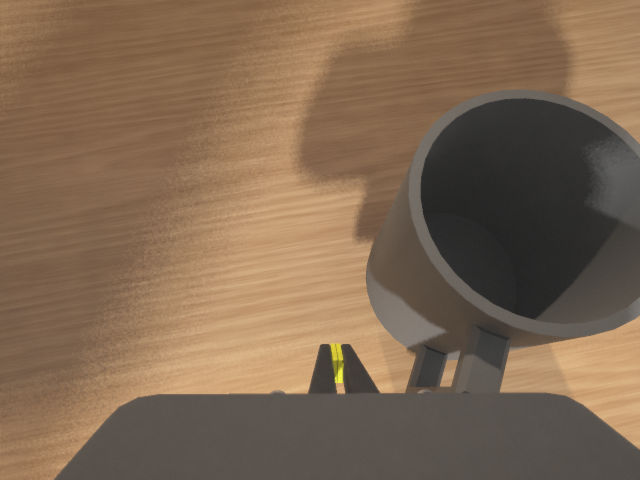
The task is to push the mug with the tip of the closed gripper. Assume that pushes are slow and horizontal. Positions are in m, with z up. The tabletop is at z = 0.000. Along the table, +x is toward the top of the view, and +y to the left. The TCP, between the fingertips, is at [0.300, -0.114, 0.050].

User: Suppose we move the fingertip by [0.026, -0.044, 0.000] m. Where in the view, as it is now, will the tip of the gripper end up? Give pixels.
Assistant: [444, 286]

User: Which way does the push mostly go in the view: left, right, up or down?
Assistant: right

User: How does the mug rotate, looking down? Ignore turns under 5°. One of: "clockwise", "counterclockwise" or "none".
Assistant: none
